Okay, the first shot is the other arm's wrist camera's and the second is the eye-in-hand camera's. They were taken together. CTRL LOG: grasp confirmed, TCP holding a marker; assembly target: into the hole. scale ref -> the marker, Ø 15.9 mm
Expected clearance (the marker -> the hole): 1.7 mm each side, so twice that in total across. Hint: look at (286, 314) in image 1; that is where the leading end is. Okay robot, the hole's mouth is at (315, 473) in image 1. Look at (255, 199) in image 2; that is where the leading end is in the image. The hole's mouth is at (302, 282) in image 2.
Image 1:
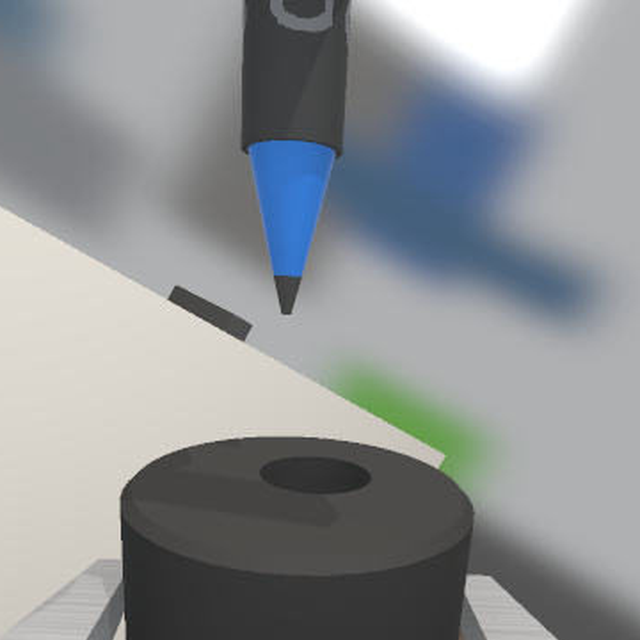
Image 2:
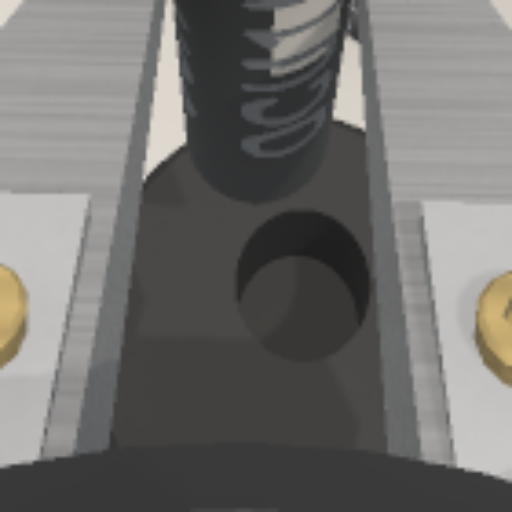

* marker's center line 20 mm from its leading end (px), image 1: (290, 187)
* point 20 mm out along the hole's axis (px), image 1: (321, 357)
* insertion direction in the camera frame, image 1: [-0.04, 0.97, 0.25]
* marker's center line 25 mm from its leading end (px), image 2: (257, 126)
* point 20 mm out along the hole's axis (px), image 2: (309, 241)
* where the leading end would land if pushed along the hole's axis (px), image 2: (254, 257)
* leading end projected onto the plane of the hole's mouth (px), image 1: (281, 463)

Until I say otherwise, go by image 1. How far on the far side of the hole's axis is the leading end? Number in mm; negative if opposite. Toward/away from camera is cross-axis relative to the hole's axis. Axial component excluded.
4.6

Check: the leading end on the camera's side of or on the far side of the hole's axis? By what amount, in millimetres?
4.6 mm to the far side

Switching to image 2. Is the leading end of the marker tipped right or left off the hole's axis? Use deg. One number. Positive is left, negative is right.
0
